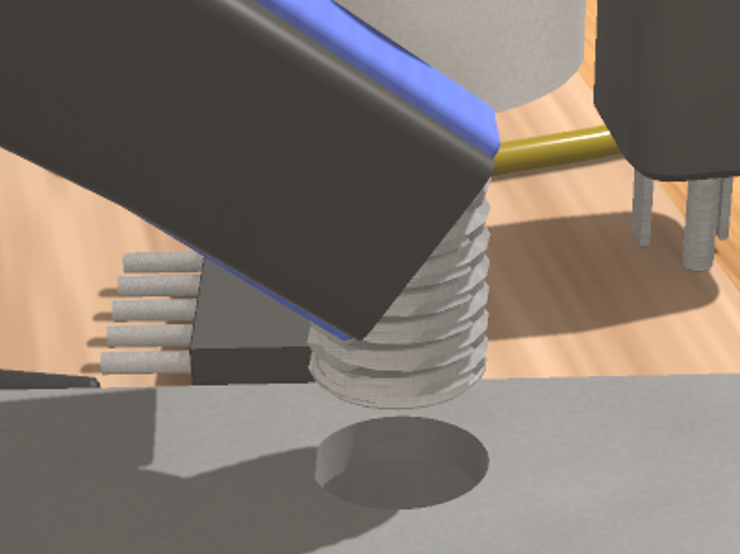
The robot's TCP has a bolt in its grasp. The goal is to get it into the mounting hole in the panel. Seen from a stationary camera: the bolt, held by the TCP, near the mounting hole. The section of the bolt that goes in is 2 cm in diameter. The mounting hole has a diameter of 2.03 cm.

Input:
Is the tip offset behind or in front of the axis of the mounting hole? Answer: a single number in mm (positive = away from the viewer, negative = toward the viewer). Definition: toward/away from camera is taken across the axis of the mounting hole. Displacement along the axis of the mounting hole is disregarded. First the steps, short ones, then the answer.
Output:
Tip at [398, 368], mounting hole at [399, 461]
Gap along the axis ≈ 12.6 mm
Pushed straight in, it lands at [400, 466]
Its miss has a component of 5.2 px toward the viewer
Scale that way ≈ 4.63 px/mm
Offset = 5.2 / 4.63 = 1.1 mm
Answer: -1.1
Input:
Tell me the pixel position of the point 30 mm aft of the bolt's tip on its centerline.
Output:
[393, 106]
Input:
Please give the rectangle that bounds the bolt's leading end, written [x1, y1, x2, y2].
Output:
[316, 330, 480, 409]
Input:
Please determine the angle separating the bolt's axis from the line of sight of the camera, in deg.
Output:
61°
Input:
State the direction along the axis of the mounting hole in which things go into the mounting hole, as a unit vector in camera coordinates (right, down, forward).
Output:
[0.04, 0.80, 0.60]
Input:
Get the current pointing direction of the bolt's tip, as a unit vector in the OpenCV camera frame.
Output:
[0.04, 0.80, 0.60]
